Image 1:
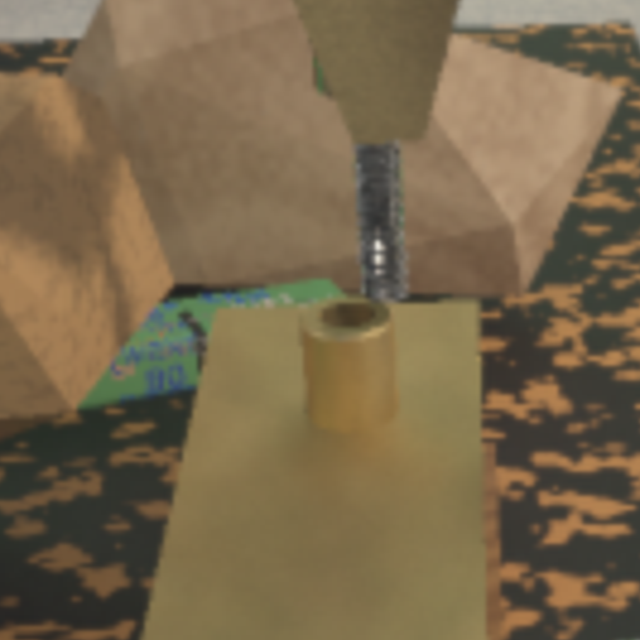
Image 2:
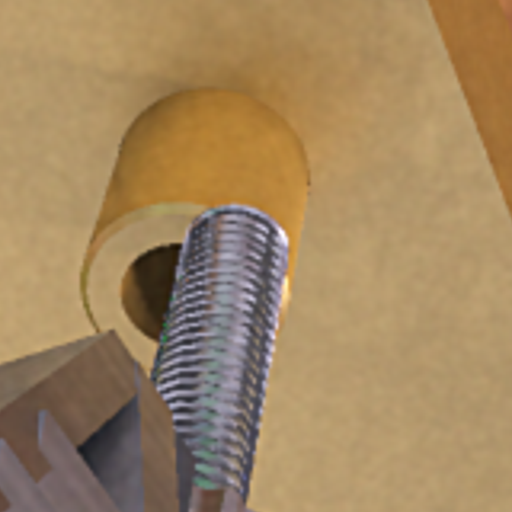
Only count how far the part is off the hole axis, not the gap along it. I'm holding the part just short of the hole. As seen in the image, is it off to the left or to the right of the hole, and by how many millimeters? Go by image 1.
To the right, 4 mm

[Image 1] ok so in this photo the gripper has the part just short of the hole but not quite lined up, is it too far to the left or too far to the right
too far to the right

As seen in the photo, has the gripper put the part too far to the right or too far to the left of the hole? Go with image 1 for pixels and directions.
It has put it too far to the right.

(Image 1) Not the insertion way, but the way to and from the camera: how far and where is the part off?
2 mm too far from the camera

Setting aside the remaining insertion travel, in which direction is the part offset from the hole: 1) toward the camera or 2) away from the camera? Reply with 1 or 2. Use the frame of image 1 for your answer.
2
